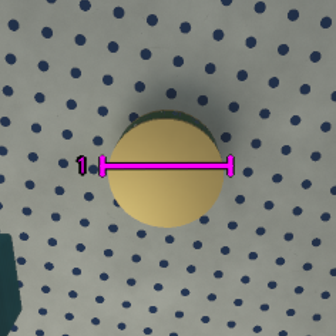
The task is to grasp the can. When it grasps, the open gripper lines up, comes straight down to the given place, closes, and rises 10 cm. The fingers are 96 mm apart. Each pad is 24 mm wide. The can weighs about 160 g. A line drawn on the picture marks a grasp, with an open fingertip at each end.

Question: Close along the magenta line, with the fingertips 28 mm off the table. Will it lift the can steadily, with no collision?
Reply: Yes
